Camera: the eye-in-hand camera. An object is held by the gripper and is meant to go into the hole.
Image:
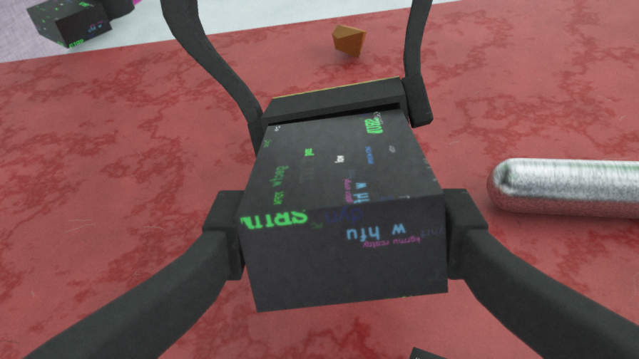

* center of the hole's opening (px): (339, 148)
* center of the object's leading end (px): (338, 153)
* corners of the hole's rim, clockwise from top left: (267, 123), (399, 101), (408, 173), (284, 191)
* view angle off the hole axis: 21°
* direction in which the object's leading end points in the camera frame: [0.01, -0.41, 0.91]
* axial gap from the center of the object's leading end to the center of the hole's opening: 5 mm
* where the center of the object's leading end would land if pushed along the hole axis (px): (338, 148)

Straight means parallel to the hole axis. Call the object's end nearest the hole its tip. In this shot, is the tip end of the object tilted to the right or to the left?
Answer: It's tilted to the left.

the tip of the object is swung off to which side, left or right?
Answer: left

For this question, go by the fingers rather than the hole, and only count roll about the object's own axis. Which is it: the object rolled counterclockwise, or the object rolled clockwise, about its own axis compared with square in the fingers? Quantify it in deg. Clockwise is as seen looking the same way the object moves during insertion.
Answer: 7° counterclockwise

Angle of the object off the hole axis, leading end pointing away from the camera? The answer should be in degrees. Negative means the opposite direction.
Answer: 1

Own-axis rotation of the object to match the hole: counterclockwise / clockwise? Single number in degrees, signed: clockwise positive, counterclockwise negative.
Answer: -3

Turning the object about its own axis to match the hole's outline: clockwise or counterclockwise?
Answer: counterclockwise
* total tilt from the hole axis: 4°
